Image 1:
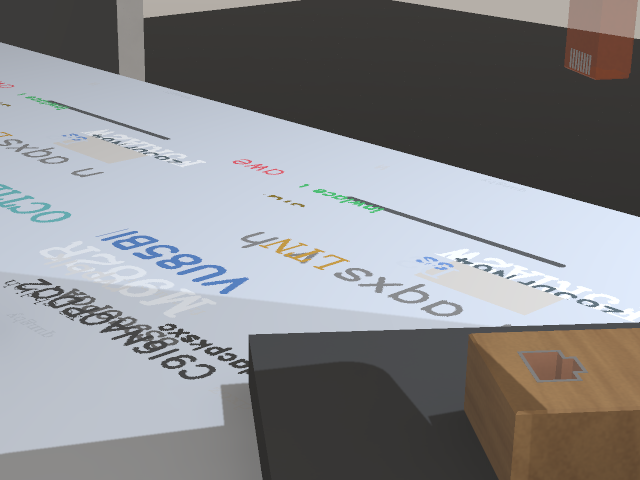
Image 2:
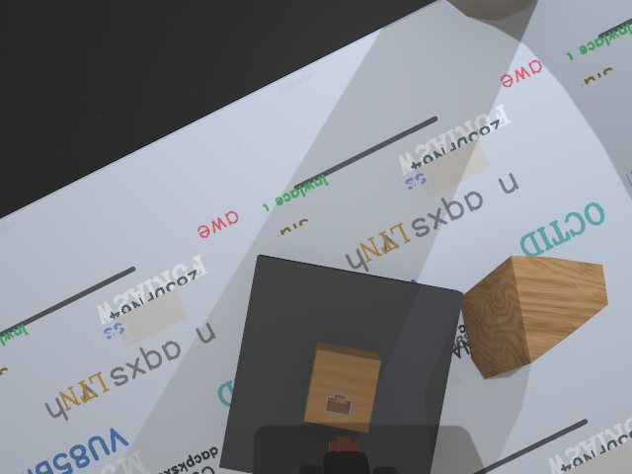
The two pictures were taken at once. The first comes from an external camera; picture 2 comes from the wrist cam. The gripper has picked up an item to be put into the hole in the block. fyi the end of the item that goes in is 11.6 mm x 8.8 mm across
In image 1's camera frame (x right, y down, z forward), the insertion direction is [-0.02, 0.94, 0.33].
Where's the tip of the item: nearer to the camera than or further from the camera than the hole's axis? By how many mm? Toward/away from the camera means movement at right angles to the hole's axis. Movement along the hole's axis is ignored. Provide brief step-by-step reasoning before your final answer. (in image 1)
Image 1: leading end at (595, 73), hole at (548, 365)
Image 2: leading end at (343, 449), hole at (338, 405)
Let g be the gap along the axis, d the offset away from image 1's camera, and s the offset to the right in image 1
s ≈ 3.5 mm
In image 1 it looks 53.0 mm out along the axis: 0.91 g + 0.42 d = 53.0
In image 2 it looks -0.1 mm across the axis (right is positive): -0.8 d + 0.6 s = -0.1
Solving: g = 57.0 mm, d = 2.8 mm
=> Further, 2.8 mm

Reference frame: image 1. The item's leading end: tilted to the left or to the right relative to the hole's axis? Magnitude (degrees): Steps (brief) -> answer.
Leading end at (595, 73)
10 mm back along its center line: (601, 17)
If it were straight, that would be at (601, 17)
The difference has a component of 0.0 px to the right
At about 5.79 px/mm, that's 0.0 / 5.79 = 0.0 mm
Its tail end leans asin(0.0 / 10) = 0° that way
=> 0°

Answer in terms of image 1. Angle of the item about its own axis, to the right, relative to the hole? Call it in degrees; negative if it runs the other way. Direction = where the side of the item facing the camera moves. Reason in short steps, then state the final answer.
Across its leading end, its midline runs from (573, 74) to (617, 72)
Matched to the hole, that would run from (571, 73) to (619, 72)
So it's rolled about 10° to the right
=> 10
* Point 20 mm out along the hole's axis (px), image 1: (557, 269)
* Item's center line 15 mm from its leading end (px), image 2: (345, 469)
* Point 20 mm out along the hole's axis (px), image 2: (340, 421)
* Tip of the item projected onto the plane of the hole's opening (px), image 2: (337, 397)
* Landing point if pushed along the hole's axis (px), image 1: (567, 361)

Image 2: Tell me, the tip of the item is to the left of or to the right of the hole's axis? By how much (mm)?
Left, 0.1 mm
